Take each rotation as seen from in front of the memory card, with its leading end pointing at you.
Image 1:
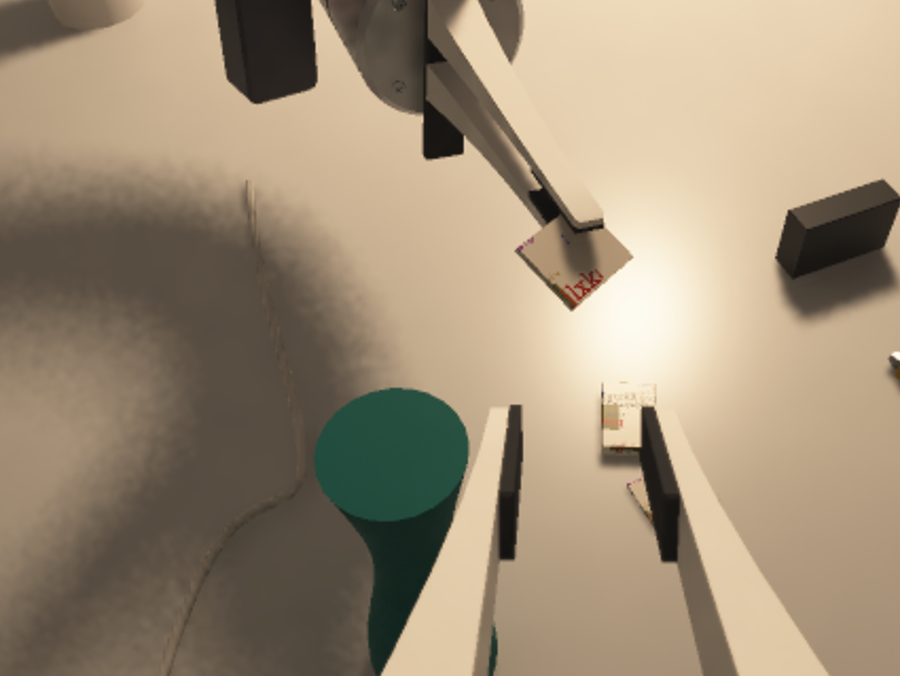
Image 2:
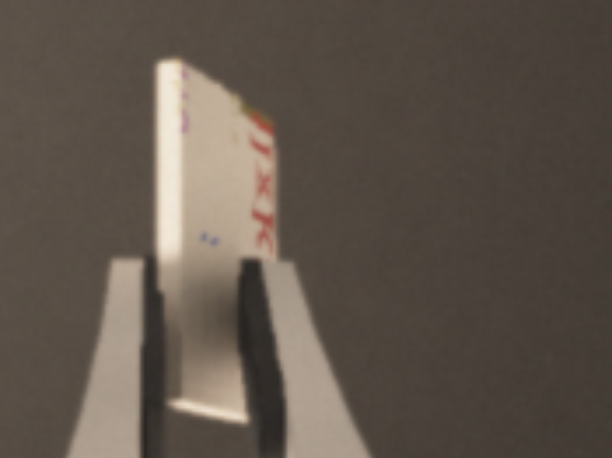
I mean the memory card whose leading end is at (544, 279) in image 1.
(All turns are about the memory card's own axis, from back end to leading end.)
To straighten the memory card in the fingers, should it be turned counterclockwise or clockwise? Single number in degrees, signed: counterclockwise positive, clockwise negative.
25
